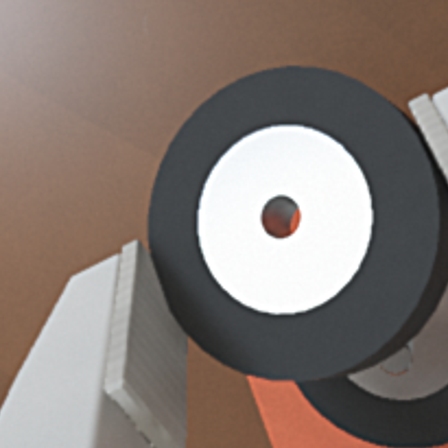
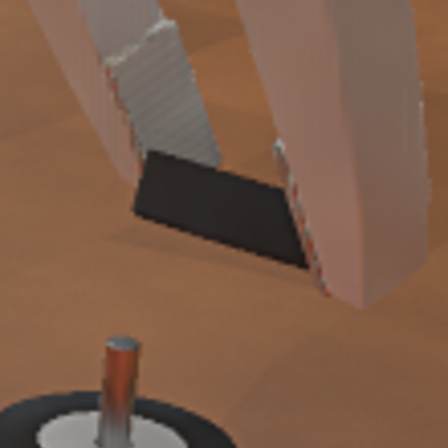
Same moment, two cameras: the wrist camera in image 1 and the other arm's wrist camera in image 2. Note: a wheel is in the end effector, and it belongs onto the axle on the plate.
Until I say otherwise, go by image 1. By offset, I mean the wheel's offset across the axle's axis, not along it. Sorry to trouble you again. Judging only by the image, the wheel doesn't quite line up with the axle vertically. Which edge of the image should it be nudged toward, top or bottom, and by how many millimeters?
Bottom, 17.7 mm
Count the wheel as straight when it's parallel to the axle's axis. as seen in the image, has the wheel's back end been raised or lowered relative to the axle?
it's been raised.
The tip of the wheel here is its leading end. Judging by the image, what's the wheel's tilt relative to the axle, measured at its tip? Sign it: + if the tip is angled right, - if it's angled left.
15°
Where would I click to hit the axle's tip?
(394, 357)
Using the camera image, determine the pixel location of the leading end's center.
(311, 225)
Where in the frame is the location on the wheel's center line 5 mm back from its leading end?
(294, 221)
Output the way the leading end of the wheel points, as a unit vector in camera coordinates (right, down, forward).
[0.50, 0.24, 0.83]
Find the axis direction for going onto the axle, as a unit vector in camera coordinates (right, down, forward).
[0.26, 0.01, 0.96]
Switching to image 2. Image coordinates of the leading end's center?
(251, 251)
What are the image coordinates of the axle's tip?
(123, 341)
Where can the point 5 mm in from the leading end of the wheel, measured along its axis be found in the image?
(262, 215)
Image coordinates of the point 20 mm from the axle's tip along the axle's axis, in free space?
(139, 196)
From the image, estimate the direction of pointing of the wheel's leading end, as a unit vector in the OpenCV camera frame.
[-0.29, 0.94, 0.18]
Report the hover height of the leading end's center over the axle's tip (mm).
10.2
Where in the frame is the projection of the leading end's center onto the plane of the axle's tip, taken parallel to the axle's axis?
(242, 322)
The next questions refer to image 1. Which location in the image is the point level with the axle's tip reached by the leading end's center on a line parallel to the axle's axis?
(320, 215)
